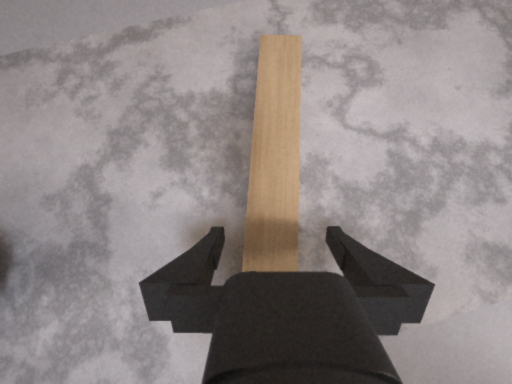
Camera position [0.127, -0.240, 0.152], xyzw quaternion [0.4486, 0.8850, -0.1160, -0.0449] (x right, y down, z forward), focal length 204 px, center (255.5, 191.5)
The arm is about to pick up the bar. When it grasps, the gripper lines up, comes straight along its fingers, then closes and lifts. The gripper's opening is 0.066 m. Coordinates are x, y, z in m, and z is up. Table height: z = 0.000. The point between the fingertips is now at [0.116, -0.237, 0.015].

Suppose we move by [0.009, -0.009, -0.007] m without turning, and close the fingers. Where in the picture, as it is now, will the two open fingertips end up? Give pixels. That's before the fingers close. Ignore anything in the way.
[207, 236] and [303, 236]

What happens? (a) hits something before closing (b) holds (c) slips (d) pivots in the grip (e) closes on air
b
